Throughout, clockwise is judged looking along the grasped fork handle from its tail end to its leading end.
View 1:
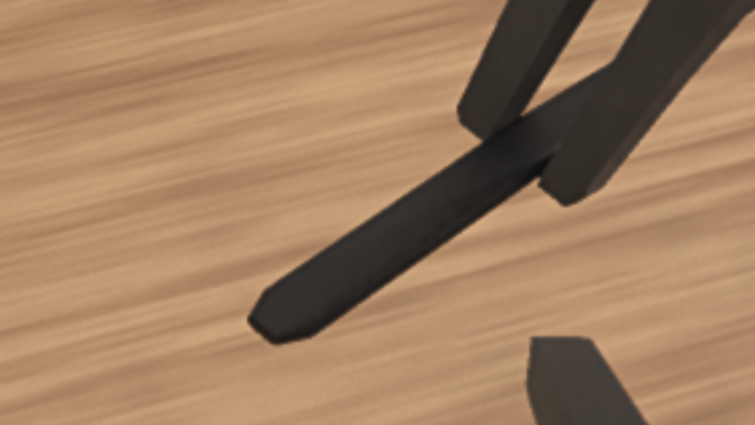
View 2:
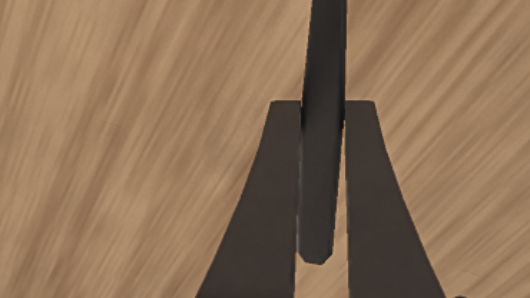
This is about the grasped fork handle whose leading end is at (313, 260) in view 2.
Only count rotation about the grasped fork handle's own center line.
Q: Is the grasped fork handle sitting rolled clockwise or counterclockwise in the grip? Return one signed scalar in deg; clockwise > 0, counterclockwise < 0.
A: 9
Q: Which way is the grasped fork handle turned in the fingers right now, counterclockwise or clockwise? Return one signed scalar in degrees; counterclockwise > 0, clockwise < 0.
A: -9
